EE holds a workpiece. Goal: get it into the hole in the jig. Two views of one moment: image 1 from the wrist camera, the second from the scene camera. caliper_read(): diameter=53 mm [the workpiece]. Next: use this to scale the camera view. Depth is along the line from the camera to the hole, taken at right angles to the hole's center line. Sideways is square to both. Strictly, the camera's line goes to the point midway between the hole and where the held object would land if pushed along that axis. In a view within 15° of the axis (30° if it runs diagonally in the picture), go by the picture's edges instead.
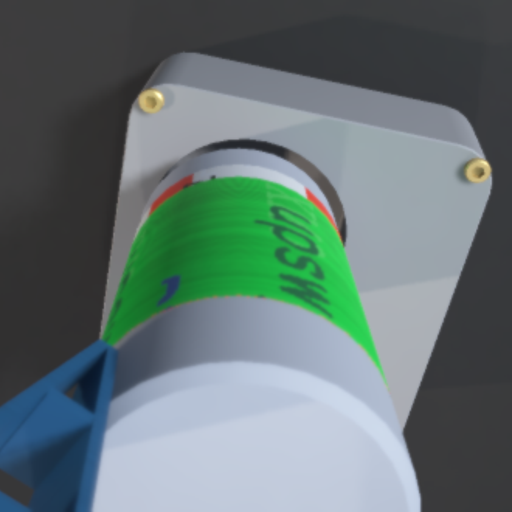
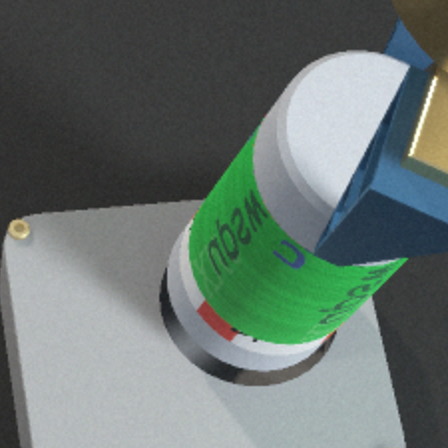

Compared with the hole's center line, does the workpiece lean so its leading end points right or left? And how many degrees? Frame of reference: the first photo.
left, 4.9°

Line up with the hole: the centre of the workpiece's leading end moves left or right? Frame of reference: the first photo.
right

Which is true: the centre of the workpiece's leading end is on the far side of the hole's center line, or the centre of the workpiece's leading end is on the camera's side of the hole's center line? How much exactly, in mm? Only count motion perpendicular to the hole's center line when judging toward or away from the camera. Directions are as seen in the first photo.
0 mm

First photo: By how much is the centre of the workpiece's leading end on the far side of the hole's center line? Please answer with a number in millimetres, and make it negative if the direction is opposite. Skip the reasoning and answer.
0

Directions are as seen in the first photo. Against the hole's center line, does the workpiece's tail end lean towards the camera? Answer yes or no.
yes

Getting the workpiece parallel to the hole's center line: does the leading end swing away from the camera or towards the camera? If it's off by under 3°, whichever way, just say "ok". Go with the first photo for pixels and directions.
towards
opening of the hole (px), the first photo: (246, 229)
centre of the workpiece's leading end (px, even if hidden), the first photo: (237, 240)
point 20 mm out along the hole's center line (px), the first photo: (238, 270)
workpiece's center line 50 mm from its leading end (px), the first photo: (237, 339)
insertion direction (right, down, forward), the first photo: [0.11, -0.40, 0.91]
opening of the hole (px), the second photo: (249, 303)
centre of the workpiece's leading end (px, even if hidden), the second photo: (250, 289)
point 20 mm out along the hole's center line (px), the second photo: (260, 272)
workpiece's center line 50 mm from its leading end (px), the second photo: (307, 221)
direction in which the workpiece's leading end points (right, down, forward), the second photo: [-0.21, 0.38, 0.90]
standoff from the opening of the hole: 6 mm
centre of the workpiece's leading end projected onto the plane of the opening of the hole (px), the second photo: (247, 297)
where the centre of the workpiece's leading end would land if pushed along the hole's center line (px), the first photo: (239, 229)

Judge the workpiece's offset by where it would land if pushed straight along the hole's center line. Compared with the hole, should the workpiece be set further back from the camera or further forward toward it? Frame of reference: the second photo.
Further forward

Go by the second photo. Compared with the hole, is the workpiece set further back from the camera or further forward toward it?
Further back
